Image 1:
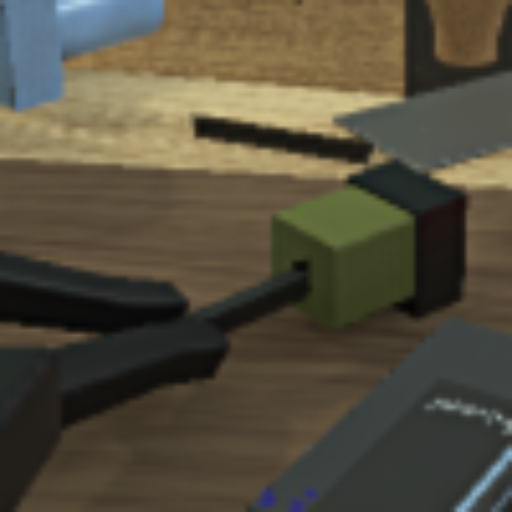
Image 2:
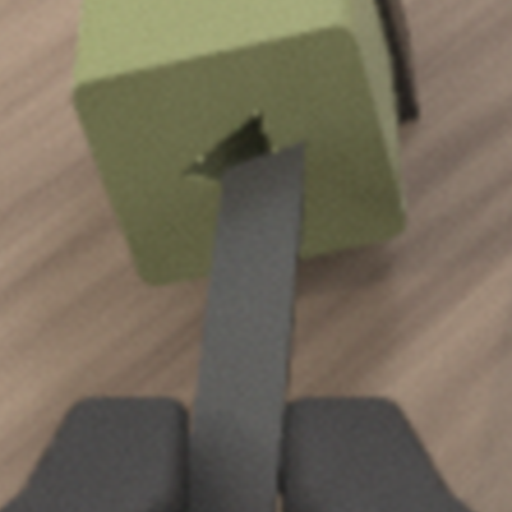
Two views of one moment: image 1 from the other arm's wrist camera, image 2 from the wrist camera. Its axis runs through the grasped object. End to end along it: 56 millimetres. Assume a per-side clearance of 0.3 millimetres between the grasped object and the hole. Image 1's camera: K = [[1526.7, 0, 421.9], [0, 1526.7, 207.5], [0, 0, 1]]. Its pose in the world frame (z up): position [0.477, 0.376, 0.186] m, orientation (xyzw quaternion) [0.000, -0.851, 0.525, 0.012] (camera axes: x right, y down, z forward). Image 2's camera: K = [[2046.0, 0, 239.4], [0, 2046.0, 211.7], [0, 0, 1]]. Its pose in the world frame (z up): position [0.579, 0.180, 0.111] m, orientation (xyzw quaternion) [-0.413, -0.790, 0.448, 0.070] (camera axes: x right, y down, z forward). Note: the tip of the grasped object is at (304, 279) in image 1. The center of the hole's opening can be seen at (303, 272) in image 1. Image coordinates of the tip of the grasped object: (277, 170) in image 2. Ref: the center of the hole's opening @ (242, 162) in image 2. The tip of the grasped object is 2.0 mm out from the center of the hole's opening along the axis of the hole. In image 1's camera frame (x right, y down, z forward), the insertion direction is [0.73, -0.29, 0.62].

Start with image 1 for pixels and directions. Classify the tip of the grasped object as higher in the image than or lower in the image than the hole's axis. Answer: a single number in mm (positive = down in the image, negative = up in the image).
+1.7
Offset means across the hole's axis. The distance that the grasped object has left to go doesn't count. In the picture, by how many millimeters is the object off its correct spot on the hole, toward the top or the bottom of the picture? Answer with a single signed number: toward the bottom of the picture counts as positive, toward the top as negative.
+1.7 mm
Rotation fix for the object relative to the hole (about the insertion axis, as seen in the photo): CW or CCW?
CCW
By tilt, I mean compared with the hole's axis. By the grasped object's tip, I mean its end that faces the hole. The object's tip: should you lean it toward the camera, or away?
away
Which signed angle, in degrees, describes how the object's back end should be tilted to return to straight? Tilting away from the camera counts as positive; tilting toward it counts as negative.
-9°
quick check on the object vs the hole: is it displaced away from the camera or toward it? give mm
toward the camera, 2.3 mm
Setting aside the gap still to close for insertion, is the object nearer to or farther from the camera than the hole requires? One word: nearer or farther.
nearer
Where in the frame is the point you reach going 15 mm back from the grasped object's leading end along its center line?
(247, 304)
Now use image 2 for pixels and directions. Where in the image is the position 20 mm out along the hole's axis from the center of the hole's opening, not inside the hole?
(243, 323)
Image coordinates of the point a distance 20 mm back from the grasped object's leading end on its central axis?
(259, 359)
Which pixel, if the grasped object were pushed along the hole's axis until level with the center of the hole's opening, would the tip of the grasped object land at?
(277, 155)
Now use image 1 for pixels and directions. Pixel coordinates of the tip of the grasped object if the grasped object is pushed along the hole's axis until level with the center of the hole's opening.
(311, 277)
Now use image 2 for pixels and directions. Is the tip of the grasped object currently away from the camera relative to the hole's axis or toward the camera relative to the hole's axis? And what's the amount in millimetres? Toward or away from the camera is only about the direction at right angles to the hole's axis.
0.7 mm toward
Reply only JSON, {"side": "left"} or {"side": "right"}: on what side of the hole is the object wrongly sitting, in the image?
{"side": "right"}
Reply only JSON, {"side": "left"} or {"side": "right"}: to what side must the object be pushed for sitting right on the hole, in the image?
{"side": "left"}
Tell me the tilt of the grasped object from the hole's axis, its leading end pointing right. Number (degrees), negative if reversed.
+5
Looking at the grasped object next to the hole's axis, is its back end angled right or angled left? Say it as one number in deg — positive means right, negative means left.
-5
